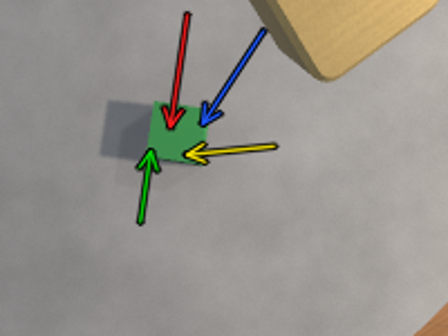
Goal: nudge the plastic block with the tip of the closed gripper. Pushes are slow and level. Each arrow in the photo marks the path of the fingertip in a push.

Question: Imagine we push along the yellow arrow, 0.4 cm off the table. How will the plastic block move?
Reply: It slides, and turns clockwise by about 40° (seen from above).
